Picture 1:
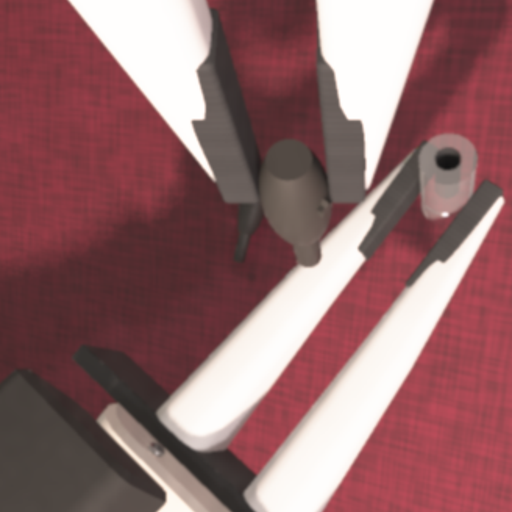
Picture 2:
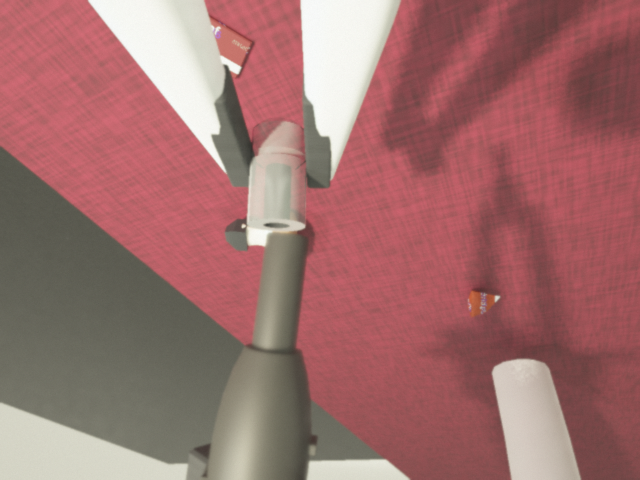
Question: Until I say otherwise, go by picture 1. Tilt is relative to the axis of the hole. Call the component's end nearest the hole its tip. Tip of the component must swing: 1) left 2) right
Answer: 2
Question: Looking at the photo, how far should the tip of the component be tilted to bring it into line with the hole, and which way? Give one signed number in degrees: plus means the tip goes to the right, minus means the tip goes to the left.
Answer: 7°
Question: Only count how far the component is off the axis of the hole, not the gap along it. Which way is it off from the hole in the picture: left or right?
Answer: Left
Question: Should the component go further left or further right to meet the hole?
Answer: right
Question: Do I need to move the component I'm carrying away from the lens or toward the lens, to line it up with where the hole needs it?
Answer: I need to move it away from the lens.
